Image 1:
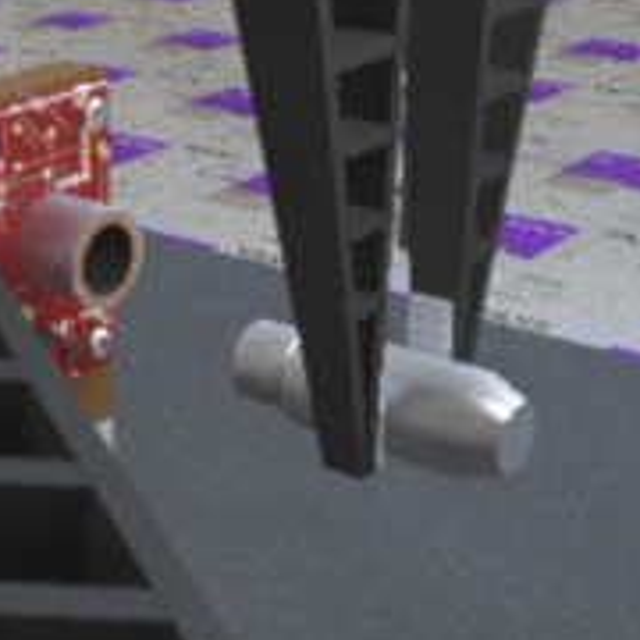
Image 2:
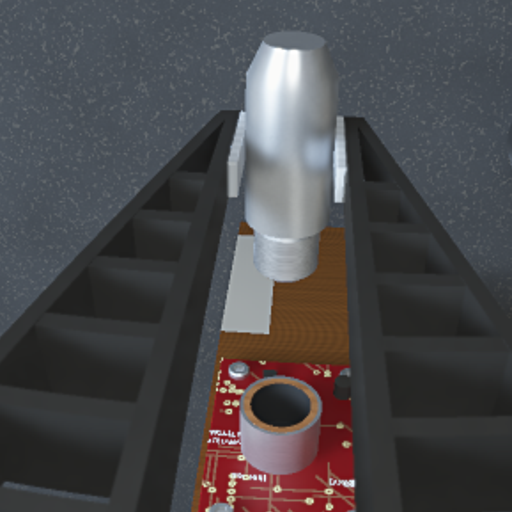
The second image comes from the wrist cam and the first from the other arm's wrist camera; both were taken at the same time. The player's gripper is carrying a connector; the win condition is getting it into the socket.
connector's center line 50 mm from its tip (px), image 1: (505, 435)
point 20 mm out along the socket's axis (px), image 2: (283, 342)
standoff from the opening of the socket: 32 mm

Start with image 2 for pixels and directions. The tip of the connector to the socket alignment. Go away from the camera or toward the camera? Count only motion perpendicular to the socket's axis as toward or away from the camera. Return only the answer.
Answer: toward
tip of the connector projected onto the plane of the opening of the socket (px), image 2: (281, 373)
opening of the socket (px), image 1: (107, 259)
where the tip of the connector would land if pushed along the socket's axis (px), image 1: (110, 311)
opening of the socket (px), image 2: (280, 404)
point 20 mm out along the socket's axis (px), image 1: (190, 284)
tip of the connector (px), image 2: (285, 268)
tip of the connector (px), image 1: (246, 356)
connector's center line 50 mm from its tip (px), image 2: (294, 50)
